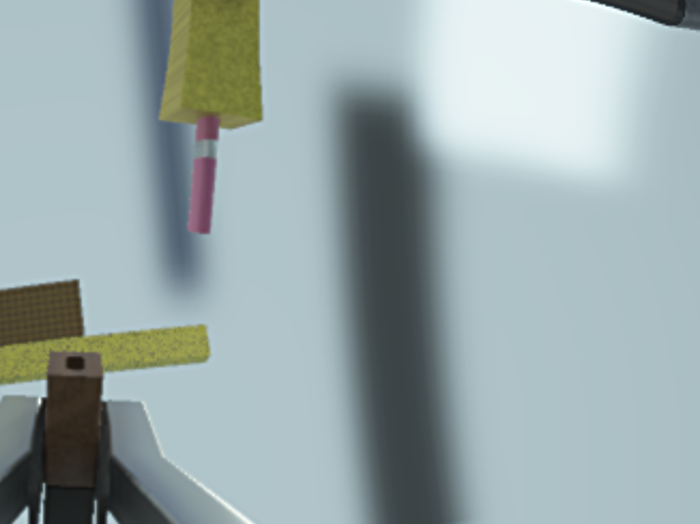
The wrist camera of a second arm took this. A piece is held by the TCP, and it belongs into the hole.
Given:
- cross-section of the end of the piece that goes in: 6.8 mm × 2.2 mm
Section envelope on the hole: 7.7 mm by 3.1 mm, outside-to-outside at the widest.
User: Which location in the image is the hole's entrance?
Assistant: [75, 362]

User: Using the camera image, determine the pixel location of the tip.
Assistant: [198, 232]

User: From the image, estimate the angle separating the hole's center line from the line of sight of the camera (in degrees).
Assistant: 73

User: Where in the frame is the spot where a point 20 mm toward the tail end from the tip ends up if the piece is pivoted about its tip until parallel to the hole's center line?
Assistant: [209, 106]

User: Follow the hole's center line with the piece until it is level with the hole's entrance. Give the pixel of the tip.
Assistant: [184, 369]

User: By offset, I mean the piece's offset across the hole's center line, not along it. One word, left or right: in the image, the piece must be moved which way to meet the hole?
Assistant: left

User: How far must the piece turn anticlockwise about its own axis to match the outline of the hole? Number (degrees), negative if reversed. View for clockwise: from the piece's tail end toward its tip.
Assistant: -4

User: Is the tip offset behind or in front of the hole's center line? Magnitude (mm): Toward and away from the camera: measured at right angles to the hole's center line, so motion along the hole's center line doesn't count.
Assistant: 2 mm behind

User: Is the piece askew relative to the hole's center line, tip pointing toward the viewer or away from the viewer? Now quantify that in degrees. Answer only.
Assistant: 0°

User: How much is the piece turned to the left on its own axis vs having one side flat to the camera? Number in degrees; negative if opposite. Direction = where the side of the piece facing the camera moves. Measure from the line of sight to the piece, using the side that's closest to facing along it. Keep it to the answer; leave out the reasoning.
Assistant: -16
